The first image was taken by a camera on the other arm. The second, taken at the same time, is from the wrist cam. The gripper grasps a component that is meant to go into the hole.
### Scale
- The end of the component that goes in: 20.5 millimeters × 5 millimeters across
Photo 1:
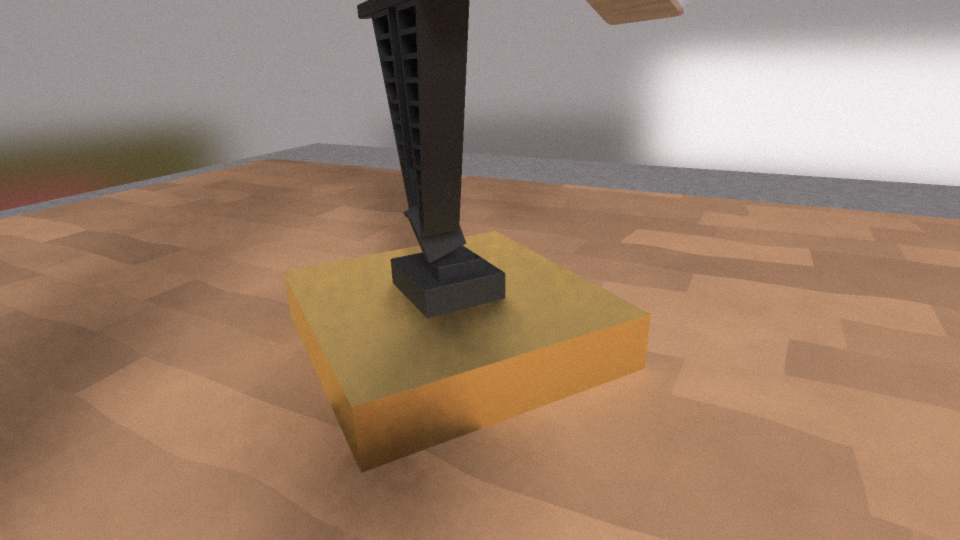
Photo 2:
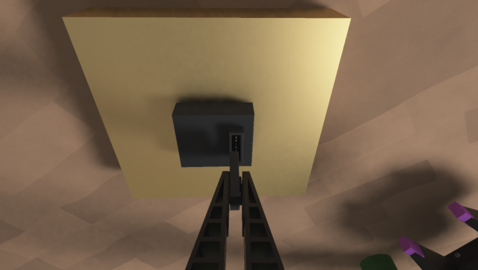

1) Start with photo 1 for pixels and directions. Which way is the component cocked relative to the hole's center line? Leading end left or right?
Right

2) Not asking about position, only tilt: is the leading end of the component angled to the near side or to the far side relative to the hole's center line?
Far side

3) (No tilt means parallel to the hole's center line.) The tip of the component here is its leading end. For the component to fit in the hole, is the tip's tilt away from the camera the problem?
Yes
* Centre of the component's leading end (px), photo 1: (446, 252)
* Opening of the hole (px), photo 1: (457, 260)
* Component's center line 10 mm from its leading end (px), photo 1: (439, 234)
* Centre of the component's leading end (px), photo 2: (233, 159)
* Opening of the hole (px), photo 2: (236, 148)
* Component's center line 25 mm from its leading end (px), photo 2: (234, 200)
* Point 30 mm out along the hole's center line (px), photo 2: (237, 187)
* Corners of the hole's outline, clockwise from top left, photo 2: (231, 135), (241, 134), (240, 161), (231, 161)
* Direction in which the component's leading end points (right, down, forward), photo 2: [-0.04, -0.82, 0.58]
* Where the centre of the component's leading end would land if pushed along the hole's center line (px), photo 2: (233, 154)
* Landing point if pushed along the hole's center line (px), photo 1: (446, 260)
